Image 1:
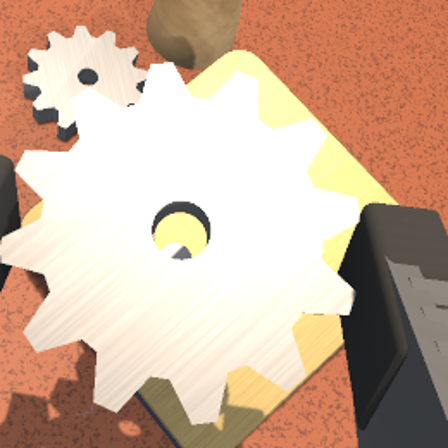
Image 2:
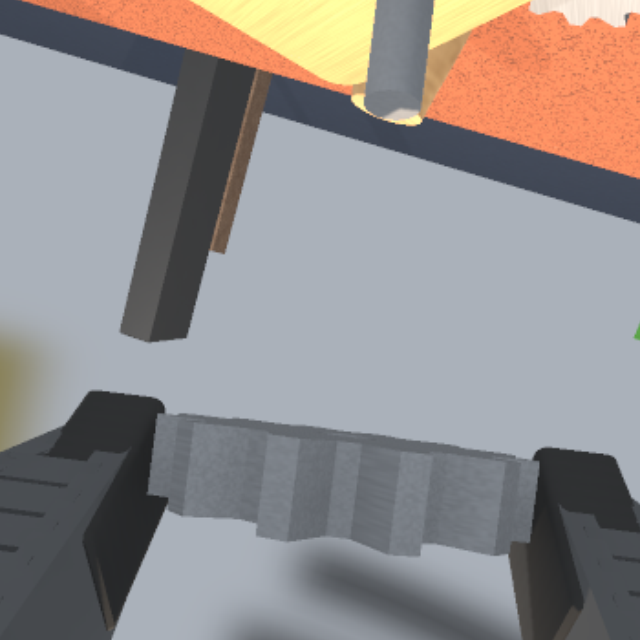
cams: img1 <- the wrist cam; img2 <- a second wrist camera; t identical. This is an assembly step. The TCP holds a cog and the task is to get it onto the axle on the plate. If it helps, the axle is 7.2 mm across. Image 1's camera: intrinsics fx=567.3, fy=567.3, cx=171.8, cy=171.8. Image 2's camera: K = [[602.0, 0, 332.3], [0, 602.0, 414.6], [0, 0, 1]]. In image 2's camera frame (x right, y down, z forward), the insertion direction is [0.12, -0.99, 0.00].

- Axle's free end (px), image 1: [175, 260]
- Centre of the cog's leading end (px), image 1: [180, 238]
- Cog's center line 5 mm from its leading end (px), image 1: [180, 234]
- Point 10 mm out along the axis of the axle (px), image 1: [175, 255]
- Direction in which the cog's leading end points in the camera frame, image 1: [0.00, 0.24, 0.97]
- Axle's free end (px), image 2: [392, 105]
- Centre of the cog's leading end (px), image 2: [347, 435]
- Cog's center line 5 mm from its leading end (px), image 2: [342, 475]
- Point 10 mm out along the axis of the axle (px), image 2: [382, 186]
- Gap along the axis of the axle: 41 mm
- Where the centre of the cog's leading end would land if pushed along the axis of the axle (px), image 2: [388, 103]
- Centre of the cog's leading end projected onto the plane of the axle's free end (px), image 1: [177, 263]

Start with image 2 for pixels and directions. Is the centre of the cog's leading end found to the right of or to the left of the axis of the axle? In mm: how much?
0 mm

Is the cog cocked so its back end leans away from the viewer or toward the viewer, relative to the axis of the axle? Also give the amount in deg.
0°

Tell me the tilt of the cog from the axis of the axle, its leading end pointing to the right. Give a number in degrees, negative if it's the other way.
0

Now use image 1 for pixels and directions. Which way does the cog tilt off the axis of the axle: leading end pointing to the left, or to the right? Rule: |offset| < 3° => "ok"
ok
